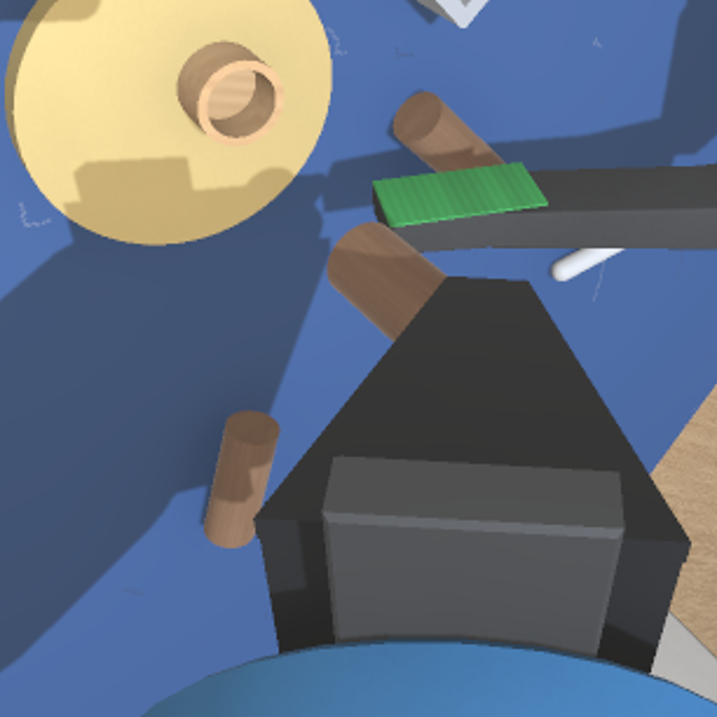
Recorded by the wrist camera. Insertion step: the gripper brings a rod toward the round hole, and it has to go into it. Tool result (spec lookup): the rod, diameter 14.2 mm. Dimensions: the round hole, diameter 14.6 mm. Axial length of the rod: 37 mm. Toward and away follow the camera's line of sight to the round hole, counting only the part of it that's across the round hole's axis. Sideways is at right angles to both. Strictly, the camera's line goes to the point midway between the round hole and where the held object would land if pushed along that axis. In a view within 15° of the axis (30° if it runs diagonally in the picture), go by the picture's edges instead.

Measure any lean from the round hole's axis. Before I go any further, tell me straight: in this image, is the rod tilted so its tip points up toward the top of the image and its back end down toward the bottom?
No
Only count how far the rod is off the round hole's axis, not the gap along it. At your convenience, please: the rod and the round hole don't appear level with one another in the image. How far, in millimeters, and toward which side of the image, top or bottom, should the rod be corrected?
Toward the top, 5.6 mm
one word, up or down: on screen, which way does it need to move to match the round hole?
up
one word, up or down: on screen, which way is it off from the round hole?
down
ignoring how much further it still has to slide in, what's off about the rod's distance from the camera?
it's too far
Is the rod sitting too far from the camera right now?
Yes
